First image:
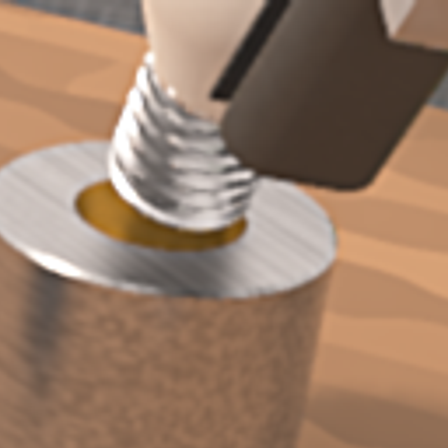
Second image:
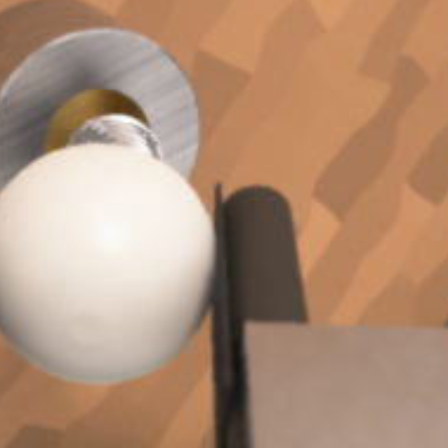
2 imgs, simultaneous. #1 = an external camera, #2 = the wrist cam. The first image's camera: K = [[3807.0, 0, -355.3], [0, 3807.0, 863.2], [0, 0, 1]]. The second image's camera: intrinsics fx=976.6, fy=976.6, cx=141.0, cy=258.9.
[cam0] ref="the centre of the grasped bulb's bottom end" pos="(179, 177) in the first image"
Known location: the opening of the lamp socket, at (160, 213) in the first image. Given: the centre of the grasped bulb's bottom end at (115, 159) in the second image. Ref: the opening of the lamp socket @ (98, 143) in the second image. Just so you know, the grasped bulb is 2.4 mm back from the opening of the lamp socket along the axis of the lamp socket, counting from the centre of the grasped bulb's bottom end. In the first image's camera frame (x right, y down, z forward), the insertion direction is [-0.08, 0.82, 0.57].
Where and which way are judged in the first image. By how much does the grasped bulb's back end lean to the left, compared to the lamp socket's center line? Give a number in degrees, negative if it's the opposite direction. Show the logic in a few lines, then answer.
Leading end at (179, 177)
10 mm back along its center line: (220, 84)
If it were straight, that would be at (200, 55)
The difference has a component of 24.5 px to the right
At about 13.4 px/mm, that's 24.5 / 13.4 = 1.8 mm
Its back end leans asin(1.8 / 10) = 10° that way, so its leading end points to the left
Answer: -10
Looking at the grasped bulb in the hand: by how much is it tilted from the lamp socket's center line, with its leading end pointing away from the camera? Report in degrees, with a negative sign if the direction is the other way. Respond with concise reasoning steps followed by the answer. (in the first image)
If it were straight, the grasped bulb would be seen about 67° from end-on
It's seen about 48° from end-on
Its back end leans 67 - 48 = 19° nearer to the camera, so its leading end points further from the camera
Answer: 19
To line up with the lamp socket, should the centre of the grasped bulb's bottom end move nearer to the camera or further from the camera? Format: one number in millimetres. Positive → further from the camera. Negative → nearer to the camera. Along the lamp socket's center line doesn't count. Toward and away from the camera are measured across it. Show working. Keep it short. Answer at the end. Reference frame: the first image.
The first image: leading end at (179, 177), lamp socket at (160, 213)
The second image: leading end at (115, 159), lamp socket at (98, 143)
Let g be the gap along the axis, d the offset away from the first image's camera, and s the offset to the right in the first image
s ≈ 0.9 mm
In the first image it looks 2.9 mm out along the axis: 0.91 g + 0.41 d = 2.9
In the second image it looks 2.8 mm out along the axis: 0.42 g + 0.79 d + 0.44 s = 2.8
Solving: g = 2.4 mm, d = 1.8 mm
Answer: -1.8
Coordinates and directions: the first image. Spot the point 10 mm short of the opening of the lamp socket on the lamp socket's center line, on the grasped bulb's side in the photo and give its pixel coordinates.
(181, 92)
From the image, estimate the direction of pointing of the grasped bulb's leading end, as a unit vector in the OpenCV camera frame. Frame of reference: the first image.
[-0.19, 0.55, 0.82]
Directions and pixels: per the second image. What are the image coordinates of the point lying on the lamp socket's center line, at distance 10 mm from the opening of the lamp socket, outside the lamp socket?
(125, 168)
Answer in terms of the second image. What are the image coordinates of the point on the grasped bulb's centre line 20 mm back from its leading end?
(103, 235)
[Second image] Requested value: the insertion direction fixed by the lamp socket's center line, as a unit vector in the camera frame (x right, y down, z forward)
[-0.34, -0.39, 0.85]
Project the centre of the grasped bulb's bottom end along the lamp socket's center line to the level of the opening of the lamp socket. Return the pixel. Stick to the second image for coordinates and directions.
(108, 153)
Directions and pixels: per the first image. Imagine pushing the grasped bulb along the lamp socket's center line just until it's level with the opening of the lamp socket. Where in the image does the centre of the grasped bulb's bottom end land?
(174, 206)
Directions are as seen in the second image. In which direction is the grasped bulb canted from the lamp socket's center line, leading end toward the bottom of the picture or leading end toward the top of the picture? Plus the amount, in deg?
4 deg up
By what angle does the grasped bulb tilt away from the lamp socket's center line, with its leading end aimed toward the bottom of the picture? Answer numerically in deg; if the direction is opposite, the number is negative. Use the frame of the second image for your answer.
-4
